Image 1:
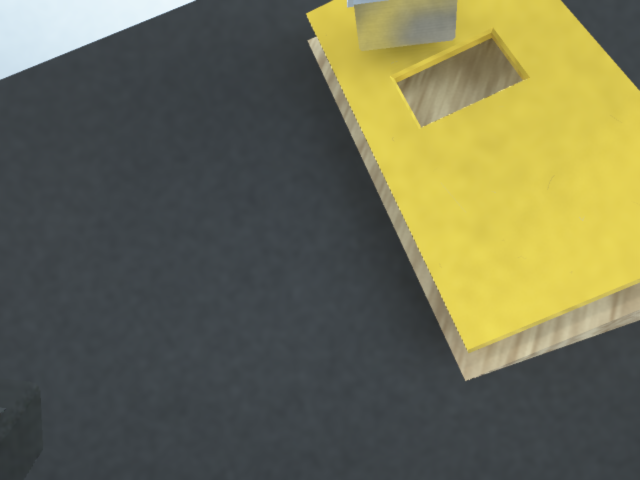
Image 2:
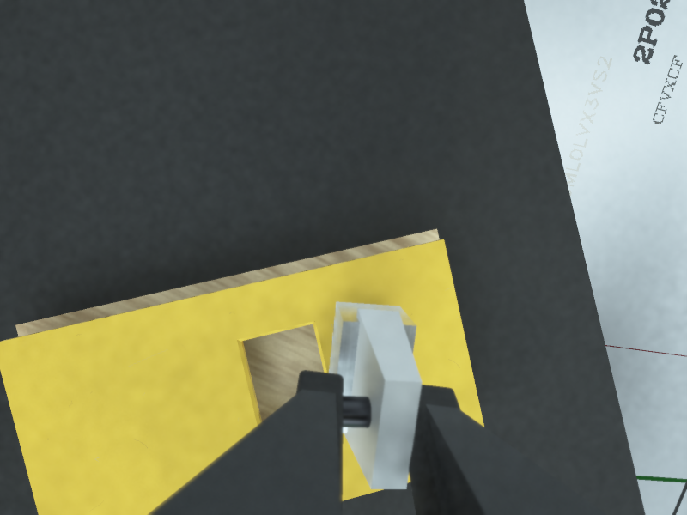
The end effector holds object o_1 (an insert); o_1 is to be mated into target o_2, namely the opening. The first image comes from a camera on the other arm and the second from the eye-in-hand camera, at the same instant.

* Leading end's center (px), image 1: (404, 26)
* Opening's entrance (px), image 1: (456, 76)
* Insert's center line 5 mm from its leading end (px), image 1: (404, 10)
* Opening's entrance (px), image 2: (289, 386)
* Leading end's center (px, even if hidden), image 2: (361, 350)
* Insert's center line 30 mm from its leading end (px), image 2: (391, 425)
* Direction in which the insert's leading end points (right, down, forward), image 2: [-0.11, -0.17, 0.98]
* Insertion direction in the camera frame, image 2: [-0.08, -0.02, 1.00]
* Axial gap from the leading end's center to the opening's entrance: 0.0043 m
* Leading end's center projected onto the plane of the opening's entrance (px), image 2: (359, 346)
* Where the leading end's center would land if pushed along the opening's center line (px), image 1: (407, 38)

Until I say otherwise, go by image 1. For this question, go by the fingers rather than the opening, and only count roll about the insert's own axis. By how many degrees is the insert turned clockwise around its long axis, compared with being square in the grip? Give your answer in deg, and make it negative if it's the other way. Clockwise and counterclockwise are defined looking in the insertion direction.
-2

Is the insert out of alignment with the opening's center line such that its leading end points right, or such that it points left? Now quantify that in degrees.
Left, 8 degrees

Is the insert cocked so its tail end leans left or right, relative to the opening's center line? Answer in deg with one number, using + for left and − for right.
-8

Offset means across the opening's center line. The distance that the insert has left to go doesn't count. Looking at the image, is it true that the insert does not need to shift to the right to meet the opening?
No

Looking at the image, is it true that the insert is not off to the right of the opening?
Yes

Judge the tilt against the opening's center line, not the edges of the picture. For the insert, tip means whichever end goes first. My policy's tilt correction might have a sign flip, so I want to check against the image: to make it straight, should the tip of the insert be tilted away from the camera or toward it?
The tip should be tilted away from the camera.

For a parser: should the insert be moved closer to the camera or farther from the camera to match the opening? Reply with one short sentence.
It should be moved closer to the camera.

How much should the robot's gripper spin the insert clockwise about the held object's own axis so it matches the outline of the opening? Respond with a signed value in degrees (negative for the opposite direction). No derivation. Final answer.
-18

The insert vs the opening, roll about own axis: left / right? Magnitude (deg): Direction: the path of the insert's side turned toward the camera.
Left, 18 degrees
